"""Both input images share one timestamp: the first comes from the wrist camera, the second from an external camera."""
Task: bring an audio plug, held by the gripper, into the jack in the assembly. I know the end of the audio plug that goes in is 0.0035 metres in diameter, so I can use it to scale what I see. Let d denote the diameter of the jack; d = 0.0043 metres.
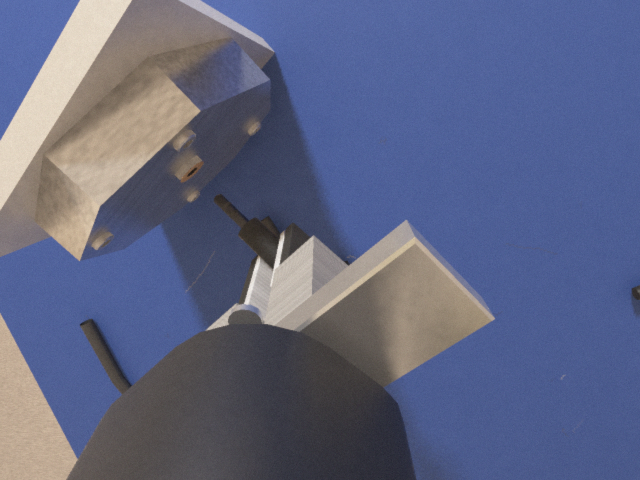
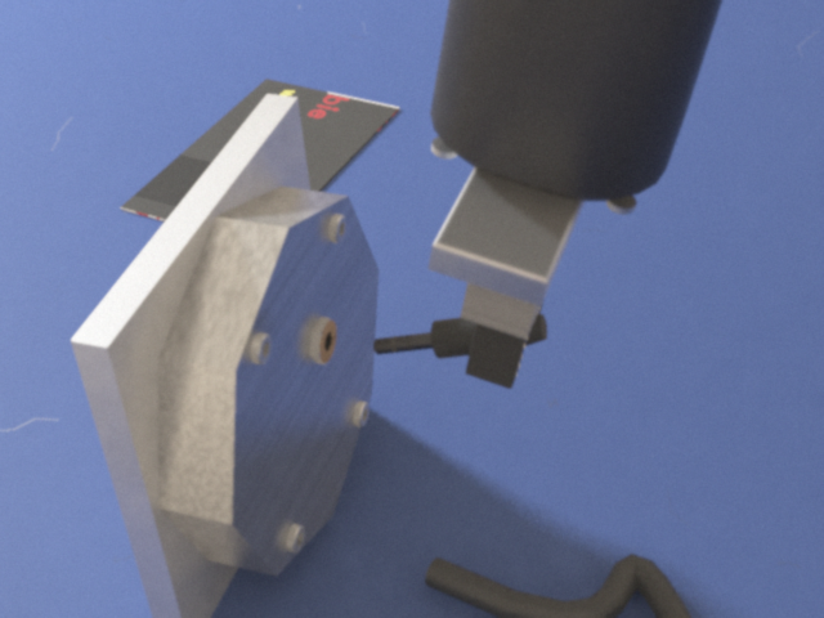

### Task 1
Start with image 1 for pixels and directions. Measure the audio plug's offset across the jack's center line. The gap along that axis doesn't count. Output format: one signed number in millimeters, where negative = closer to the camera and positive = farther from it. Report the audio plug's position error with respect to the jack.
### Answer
-0.7

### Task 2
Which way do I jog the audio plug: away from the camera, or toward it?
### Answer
away

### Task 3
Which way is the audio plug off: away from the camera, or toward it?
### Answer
toward

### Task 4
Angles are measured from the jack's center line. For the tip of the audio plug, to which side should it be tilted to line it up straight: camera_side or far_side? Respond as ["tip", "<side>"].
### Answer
["tip", "camera_side"]

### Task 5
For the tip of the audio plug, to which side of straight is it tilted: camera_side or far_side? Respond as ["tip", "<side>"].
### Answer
["tip", "far_side"]
